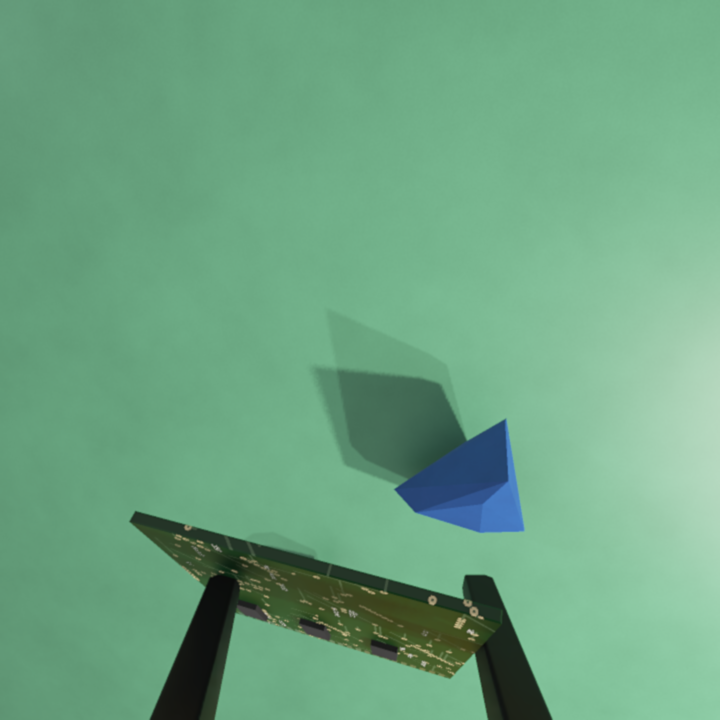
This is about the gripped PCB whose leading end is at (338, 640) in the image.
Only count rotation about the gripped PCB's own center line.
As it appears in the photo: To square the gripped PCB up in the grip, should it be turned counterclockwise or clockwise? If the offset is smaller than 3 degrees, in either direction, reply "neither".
Counterclockwise
